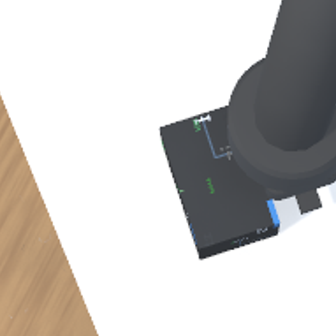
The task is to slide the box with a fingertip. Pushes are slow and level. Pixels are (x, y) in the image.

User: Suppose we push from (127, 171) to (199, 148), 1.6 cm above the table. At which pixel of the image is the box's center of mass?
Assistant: (219, 182)

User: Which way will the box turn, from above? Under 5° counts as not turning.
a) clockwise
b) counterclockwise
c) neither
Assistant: a
